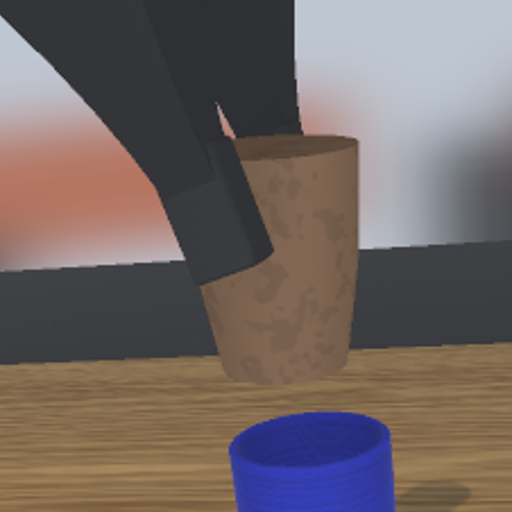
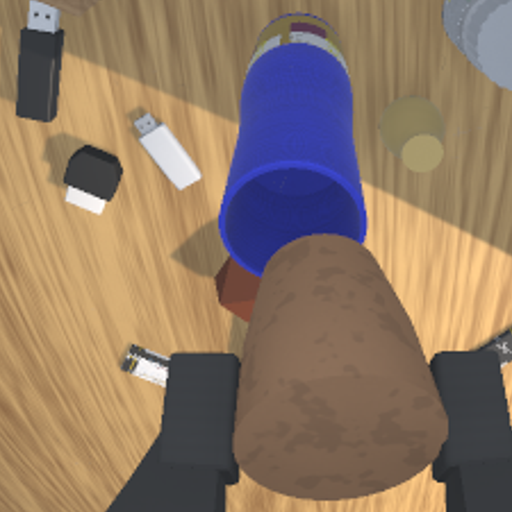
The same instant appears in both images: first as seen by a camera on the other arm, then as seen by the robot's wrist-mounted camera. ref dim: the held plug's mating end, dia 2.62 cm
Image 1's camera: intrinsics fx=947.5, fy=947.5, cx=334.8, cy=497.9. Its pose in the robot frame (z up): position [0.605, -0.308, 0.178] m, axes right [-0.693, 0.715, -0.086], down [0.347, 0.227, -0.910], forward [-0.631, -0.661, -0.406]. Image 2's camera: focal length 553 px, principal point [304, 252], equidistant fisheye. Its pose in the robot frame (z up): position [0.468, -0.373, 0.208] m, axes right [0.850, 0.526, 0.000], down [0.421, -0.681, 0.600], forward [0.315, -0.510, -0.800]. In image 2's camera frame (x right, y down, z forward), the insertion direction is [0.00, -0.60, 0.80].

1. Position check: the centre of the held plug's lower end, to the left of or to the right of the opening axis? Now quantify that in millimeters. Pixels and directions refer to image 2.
Right, 5 mm
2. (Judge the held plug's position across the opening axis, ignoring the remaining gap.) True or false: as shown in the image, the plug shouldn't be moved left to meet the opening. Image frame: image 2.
False
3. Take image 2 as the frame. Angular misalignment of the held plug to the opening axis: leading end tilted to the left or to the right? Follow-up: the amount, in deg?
Left, 3°
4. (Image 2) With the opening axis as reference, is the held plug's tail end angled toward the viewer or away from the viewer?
Toward
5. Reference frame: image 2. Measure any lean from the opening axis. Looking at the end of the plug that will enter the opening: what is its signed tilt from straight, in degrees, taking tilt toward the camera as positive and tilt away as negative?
-3°
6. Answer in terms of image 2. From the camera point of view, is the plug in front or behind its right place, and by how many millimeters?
Behind, 1 mm
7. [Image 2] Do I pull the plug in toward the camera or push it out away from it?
Pull it in toward the camera, 1 mm.
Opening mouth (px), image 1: [309, 437]
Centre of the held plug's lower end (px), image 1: [285, 362]
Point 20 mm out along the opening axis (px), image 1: [298, 328]
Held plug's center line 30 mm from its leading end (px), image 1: [269, 176]
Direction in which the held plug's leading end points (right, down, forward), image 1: [0.05, 0.88, 0.46]
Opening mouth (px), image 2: [292, 228]
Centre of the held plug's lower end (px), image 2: [321, 284]
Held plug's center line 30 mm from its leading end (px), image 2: [338, 421]
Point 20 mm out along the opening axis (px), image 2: [290, 296]
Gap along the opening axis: 15 mm
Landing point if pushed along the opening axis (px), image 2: [319, 233]
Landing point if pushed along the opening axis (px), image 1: [294, 448]
